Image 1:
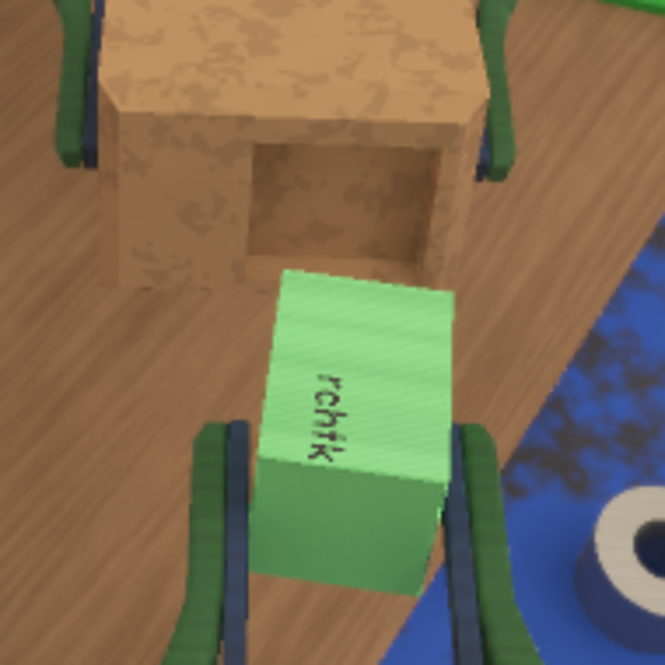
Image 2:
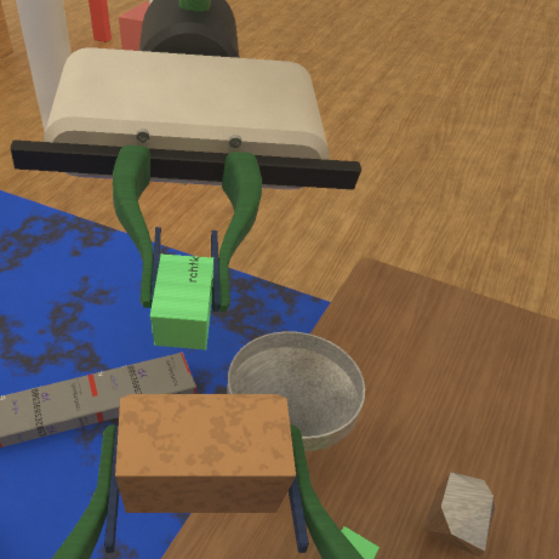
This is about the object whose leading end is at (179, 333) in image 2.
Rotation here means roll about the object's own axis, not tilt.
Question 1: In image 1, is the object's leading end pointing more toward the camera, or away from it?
Away
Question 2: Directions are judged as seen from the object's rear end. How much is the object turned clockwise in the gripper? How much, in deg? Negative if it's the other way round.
+5
